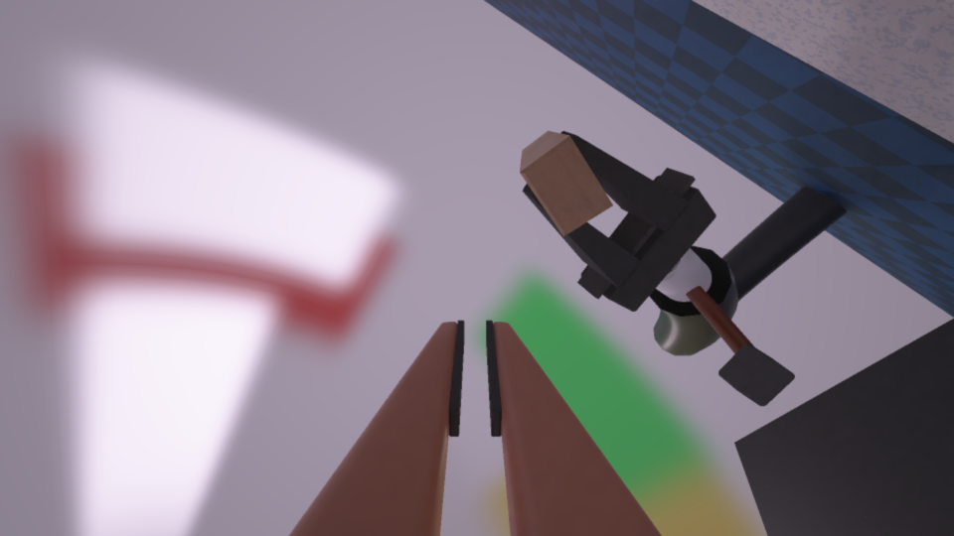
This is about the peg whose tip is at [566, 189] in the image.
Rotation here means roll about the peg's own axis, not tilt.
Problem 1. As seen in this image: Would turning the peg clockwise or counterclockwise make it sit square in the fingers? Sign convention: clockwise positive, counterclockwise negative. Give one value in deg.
-20

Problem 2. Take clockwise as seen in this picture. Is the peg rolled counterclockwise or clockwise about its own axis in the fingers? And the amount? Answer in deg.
clockwise, 20 deg

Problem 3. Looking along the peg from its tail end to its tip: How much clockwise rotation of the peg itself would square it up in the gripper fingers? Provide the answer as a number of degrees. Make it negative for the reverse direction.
20
